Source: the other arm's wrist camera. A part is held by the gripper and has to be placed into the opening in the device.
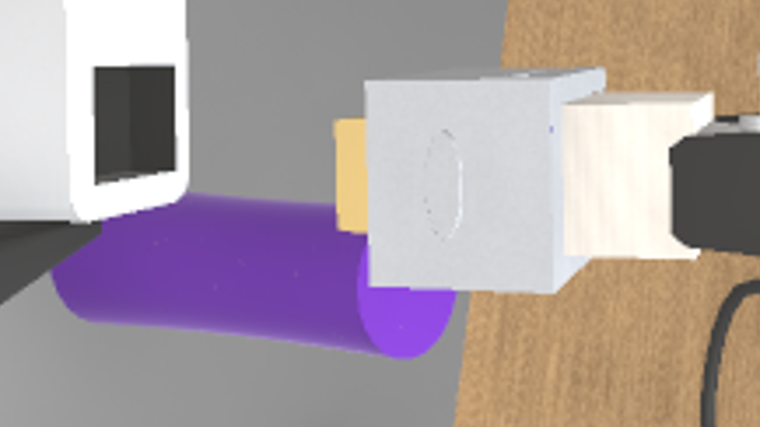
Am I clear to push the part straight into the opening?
Not yet. Shift the part 6 mm toward the top of the picture and 14 mm to the near side. Then push it straight in.

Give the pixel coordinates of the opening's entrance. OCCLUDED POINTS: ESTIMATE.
[137, 121]

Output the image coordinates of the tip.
[363, 166]

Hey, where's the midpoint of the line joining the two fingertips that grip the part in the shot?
[684, 176]

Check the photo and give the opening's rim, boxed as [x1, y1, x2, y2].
[92, 64, 176, 185]

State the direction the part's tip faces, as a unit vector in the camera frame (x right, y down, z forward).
[-0.94, 0.02, 0.33]

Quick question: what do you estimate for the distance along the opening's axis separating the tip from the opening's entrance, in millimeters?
29 mm

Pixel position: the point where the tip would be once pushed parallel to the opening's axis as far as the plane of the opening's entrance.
[179, 166]

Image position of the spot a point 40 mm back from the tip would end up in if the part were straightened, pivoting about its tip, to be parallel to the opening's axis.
[651, 165]
